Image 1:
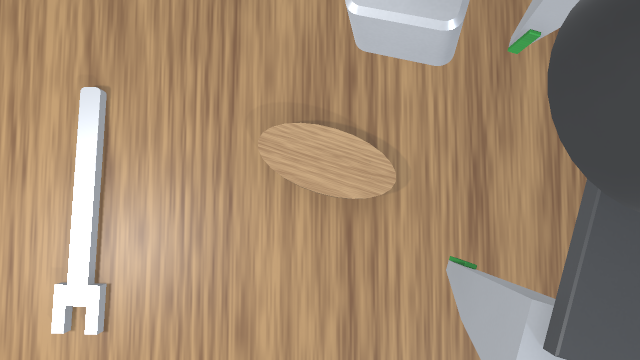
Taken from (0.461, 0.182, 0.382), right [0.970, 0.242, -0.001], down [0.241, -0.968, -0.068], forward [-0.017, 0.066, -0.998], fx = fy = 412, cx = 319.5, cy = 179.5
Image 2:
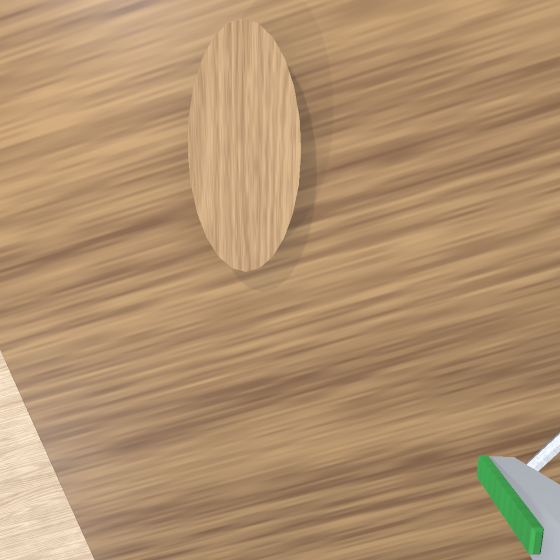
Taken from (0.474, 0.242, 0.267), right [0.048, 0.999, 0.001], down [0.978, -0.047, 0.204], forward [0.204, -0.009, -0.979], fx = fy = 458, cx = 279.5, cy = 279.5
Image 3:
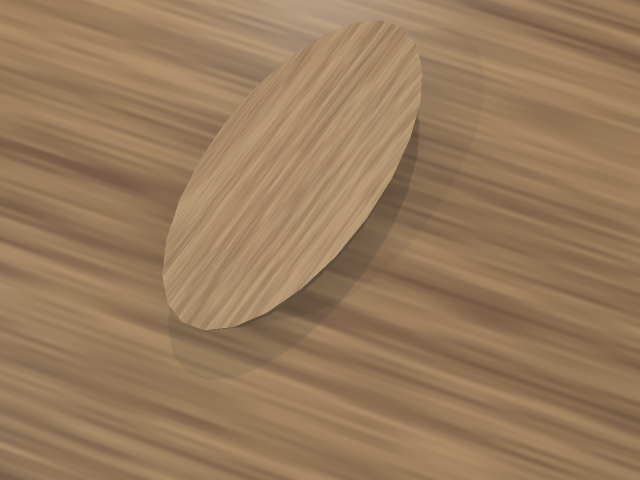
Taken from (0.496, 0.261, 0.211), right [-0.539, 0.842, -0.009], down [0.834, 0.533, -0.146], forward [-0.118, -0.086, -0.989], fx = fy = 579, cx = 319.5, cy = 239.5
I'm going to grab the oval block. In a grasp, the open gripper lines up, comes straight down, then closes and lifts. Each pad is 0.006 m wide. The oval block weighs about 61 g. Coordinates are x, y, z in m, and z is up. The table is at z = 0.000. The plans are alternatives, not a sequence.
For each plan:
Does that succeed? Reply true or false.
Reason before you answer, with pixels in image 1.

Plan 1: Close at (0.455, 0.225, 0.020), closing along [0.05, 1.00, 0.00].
Open fingertips: (306, 218) and (342, 100)
Their height above the table: 0.020 m
Way in: clear.
Between the pads: nothing. They close 0.003 m short of it.
Answer: false

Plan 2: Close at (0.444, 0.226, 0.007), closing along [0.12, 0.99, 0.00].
Open fingertips: (293, 212) and (335, 101)
Their height above the table: 0.007 m
Way in: clear.
The fingers overlap it by 0.010 m from their tips.
Width at the pads: 0.057 m
Once gripped, the pads press on it head-on.
Weight: about 61 g
Center of mass: (326, 161), 0.012 m horizontally from the middle of where it's gripped
The pads can hold that.
Answer: true

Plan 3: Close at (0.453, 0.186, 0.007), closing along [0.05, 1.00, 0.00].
Open fingertips: (295, 259) and (330, 144)
Their height above the table: 0.007 m
Way in: a finger hits the oval block at (333, 141).
Answer: false

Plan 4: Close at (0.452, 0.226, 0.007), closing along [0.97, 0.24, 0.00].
Open fingertips: (262, 158) and (382, 158)
Their height above the table: 0.007 m
Way in: a finger hits the oval block at (384, 160).
Answer: false

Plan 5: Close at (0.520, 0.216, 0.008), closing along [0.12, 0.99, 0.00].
Open fingertips: (371, 243) and (412, 131)
Their height above the table: 0.008 m
Way in: clear.
The fingers overlap it by 0.009 m from their tips.
They meet a corner or a slope.
That's too steep for friction to hold.
Answer: false

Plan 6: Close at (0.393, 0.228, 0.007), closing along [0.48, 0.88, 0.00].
Open fingertips: (220, 185) and (301, 98)
Their height above the table: 0.007 m
Way in: clear.
The fingers overlap it by 0.011 m from their tips.
They meet a corner or a slope.
That's too steep for friction to hold.
Answer: false
